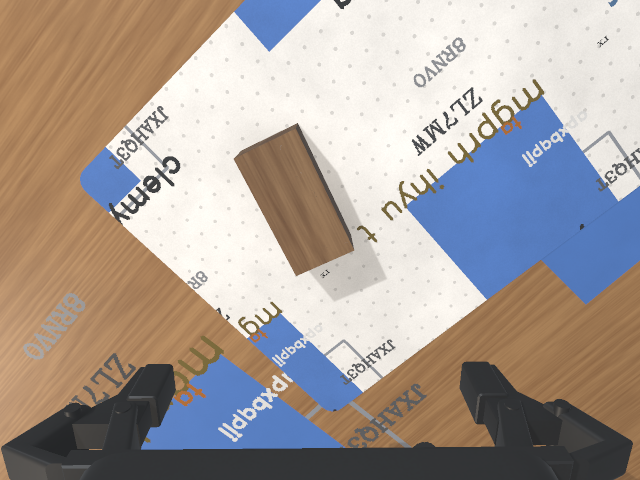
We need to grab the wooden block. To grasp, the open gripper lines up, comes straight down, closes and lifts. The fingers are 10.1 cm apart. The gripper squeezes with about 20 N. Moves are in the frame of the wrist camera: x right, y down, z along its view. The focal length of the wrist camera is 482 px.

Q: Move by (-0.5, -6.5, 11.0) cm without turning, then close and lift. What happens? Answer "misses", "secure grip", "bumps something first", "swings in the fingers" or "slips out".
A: secure grip
